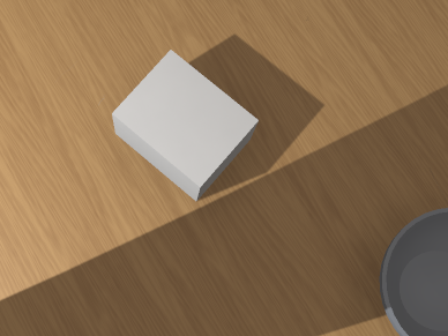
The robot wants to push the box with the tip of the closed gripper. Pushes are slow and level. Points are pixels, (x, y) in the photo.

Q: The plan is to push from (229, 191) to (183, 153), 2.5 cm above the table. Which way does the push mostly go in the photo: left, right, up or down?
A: left

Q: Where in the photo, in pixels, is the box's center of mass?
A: (183, 127)

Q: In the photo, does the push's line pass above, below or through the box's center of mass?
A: Below it

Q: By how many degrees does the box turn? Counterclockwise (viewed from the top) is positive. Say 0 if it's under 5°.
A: -12
